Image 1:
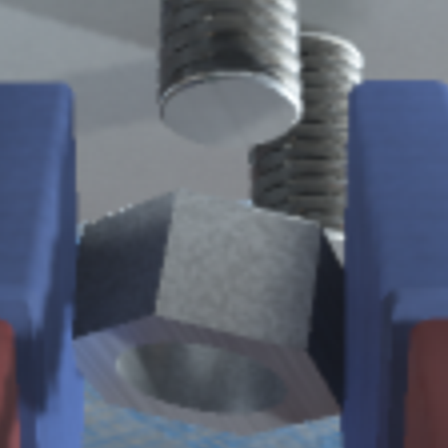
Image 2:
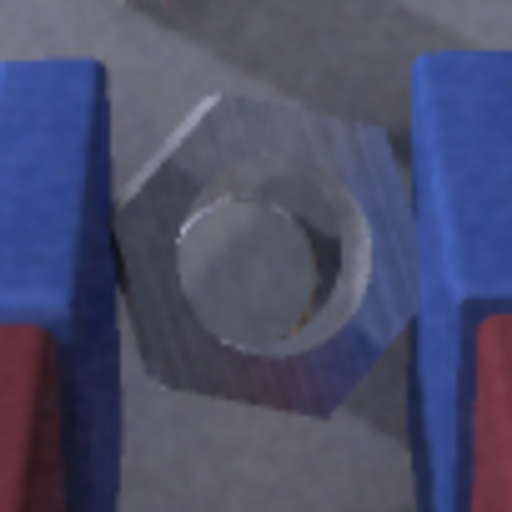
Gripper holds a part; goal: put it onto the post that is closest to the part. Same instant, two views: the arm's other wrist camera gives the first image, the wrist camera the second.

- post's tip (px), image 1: (230, 115)
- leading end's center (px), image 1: (221, 255)
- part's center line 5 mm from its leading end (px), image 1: (209, 326)
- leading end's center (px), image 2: (251, 250)
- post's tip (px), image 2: (241, 276)
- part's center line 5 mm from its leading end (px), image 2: (265, 253)
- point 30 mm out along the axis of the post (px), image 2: (238, 303)
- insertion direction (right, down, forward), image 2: [-0.02, 0.15, 0.99]
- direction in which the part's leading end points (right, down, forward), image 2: [-0.18, 0.15, 0.97]
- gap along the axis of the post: 9.4 mm
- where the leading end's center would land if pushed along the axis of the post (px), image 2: (251, 245)
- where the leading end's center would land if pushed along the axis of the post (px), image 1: (220, 128)
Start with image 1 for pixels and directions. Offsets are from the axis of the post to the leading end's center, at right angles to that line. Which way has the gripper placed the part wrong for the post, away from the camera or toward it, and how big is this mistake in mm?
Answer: Away from the camera, 1.9 mm.
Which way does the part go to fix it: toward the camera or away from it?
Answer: Toward the camera, 1.9 mm.
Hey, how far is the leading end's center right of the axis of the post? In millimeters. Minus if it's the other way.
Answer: -0.7
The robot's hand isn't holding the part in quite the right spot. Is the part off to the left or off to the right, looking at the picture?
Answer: It's off to the left.
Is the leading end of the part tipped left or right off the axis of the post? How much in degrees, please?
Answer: right, 9°
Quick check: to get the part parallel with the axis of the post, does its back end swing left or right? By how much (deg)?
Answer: right, 9°
